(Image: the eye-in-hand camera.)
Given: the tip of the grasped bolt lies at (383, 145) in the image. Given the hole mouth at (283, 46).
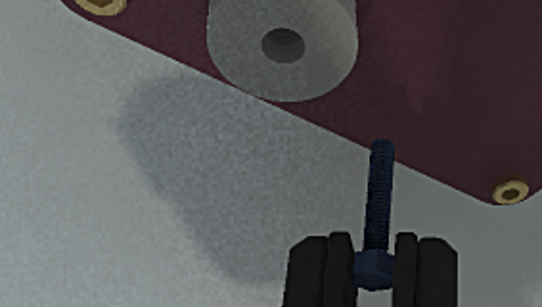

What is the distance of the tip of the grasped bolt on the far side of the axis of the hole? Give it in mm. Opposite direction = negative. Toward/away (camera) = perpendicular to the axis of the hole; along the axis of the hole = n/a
14.8
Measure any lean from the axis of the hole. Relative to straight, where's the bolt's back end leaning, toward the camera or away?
It's leaning away from the camera.
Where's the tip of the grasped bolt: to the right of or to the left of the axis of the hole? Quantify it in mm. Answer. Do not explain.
Right, 10.4 mm
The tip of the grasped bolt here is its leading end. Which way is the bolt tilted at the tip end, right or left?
Right
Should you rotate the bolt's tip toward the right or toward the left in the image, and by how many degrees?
Toward the left, 7°
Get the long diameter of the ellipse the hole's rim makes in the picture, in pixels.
44 px
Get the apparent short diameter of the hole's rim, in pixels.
35 px
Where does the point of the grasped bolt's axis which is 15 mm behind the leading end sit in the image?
(374, 255)
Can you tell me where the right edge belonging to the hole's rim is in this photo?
(305, 45)
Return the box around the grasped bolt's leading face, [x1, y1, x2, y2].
[370, 137, 395, 152]
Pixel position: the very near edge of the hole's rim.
(281, 28)
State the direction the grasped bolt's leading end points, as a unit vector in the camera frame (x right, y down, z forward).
[0.06, -0.90, 0.42]
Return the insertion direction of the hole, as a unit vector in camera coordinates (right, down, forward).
[-0.07, -0.86, 0.51]
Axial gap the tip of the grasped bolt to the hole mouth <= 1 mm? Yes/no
Yes
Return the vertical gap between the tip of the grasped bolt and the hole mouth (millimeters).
0.4 mm
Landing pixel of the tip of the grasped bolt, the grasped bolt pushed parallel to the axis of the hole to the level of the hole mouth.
(382, 143)
